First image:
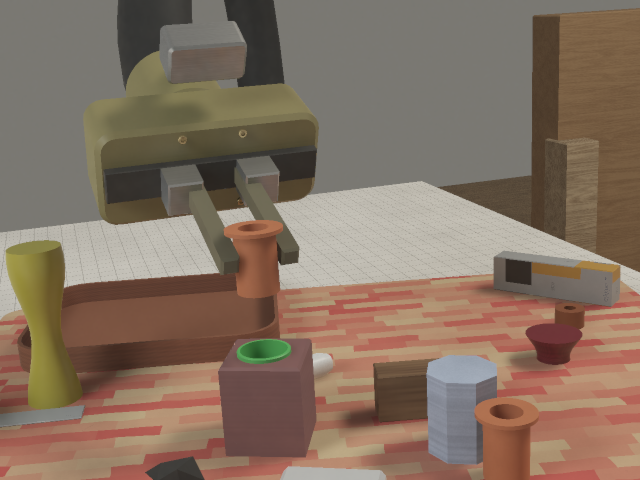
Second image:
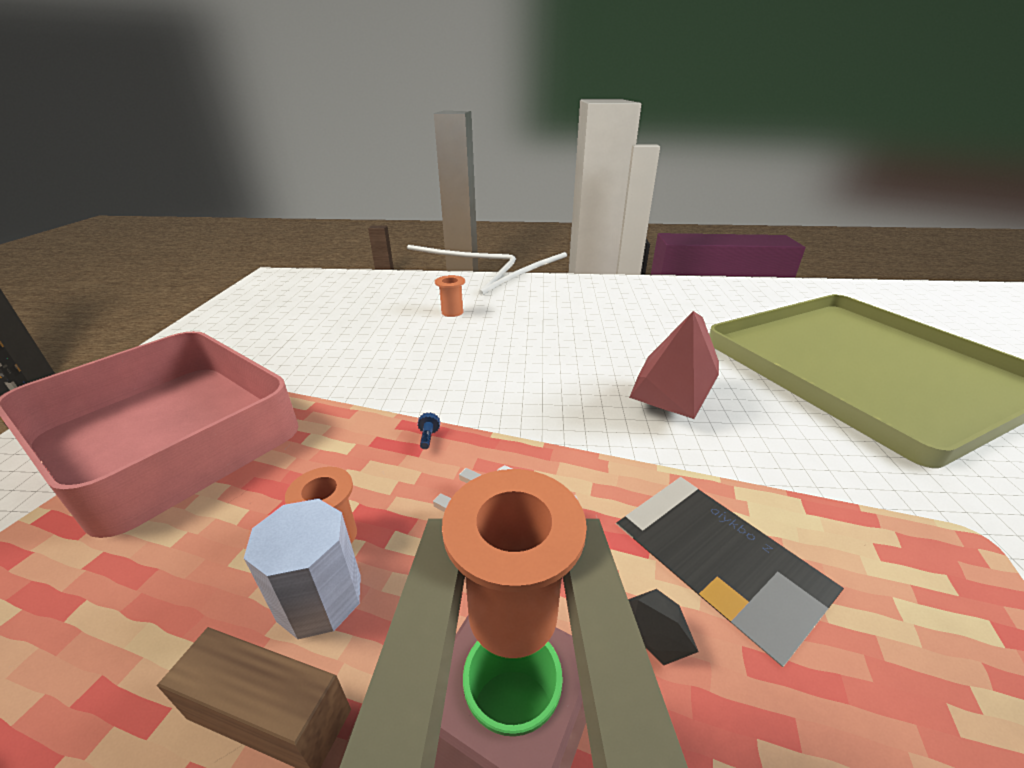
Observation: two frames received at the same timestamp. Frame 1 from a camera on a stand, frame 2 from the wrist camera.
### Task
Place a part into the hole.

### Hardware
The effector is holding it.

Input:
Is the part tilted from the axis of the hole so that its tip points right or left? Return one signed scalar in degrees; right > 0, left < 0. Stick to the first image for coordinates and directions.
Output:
0
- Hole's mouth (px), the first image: [263, 349]
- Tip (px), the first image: [258, 291]
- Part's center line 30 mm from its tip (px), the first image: [253, 233]
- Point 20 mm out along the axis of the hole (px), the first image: [260, 312]
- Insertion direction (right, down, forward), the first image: [0.06, 0.96, 0.26]
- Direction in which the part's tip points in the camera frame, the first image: [0.06, 0.96, 0.26]
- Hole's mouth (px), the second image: [512, 673]
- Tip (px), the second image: [513, 611]
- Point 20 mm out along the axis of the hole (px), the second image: [512, 635]
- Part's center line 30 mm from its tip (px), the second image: [514, 529]
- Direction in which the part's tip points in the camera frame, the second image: [-0.01, 0.84, 0.54]
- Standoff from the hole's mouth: 31.2 mm
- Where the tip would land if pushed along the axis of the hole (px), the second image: [513, 674]
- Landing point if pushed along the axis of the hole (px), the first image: [263, 349]
